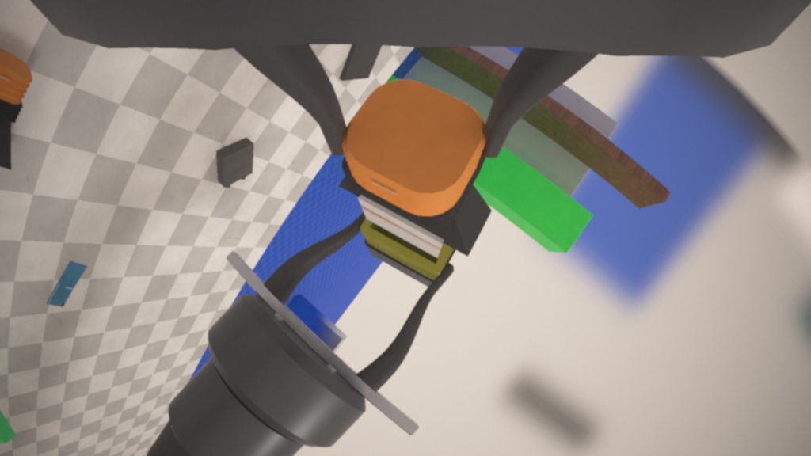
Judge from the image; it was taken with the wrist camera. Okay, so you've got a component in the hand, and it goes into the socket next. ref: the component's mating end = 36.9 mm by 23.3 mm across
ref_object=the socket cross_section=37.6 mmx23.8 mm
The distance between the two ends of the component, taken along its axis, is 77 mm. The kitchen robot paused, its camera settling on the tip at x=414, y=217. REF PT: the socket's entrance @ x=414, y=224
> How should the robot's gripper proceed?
It's lined up and straight, so slide it straight in.

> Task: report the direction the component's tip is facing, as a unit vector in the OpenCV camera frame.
[0.02, 0.26, 0.96]

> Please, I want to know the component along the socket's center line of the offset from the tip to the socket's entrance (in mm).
11 mm

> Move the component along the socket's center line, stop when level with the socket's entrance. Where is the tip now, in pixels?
x=414, y=224

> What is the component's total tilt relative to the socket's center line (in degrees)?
0 deg
